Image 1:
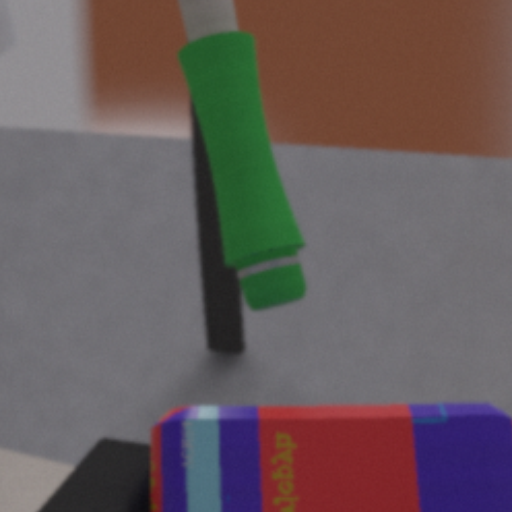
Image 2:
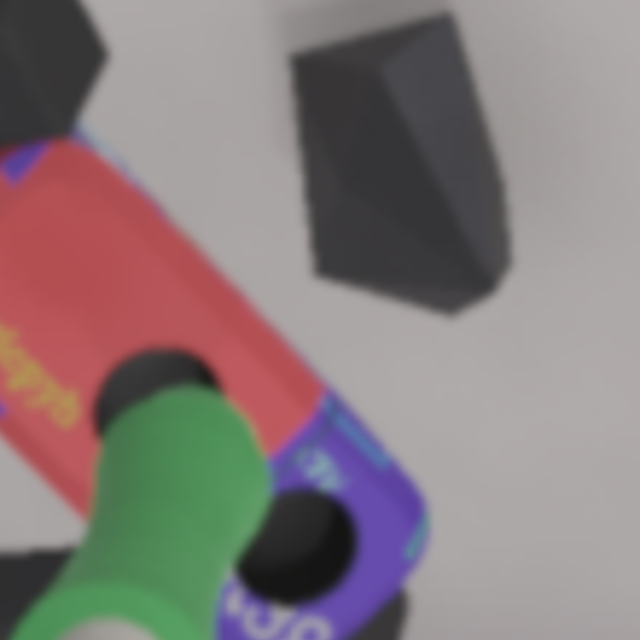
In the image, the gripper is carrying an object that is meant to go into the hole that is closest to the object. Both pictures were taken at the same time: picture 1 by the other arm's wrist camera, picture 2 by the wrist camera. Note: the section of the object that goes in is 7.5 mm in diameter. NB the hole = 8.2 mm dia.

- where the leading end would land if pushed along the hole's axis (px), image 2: (137, 357)
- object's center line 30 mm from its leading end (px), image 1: (219, 64)
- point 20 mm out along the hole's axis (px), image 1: (309, 257)
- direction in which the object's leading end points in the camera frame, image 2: [0.01, -0.17, 0.99]
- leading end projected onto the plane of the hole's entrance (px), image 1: (282, 424)
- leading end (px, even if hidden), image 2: (195, 443)
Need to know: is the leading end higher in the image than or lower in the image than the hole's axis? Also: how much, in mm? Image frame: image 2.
higher, 3.7 mm
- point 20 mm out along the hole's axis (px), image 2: (243, 536)
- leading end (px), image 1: (278, 304)
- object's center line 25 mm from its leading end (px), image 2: (132, 618)
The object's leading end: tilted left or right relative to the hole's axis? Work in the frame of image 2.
right
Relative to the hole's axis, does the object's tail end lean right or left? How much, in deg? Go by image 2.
left, 21 degrees
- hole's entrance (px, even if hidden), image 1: (315, 421)
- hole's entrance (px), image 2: (159, 410)
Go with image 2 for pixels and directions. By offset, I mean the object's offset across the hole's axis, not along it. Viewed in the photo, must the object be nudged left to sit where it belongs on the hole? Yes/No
No
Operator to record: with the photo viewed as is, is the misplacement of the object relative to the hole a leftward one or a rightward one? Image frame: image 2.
Leftward
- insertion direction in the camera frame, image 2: [-0.35, -0.20, 0.91]
